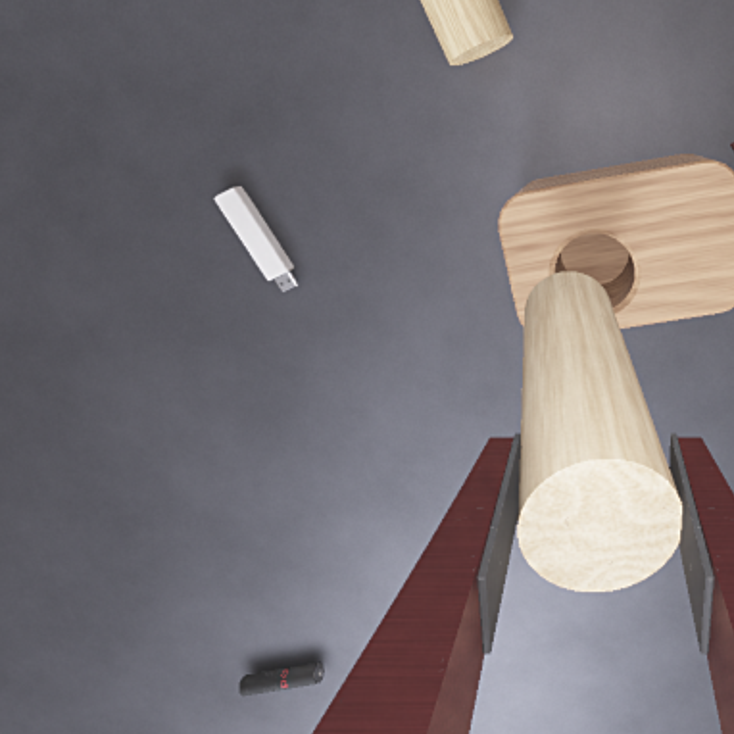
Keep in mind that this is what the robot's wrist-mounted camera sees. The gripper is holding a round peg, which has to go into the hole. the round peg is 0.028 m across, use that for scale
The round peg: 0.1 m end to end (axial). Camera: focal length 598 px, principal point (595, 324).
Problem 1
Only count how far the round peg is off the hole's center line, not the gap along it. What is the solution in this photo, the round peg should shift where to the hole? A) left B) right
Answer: B

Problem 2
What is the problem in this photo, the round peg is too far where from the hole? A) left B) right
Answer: A

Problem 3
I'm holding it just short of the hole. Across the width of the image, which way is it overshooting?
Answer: To the left.

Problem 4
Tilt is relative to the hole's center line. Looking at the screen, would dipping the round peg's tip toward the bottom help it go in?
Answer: Yes

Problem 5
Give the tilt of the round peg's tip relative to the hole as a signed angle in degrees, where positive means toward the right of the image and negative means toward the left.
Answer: -5.6°

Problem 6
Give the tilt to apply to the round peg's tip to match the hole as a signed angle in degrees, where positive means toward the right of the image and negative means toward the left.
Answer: +5.6°

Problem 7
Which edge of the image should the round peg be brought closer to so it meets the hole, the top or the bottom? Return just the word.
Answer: top

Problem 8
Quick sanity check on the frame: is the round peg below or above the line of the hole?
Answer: Below

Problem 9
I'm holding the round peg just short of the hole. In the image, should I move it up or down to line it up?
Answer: up
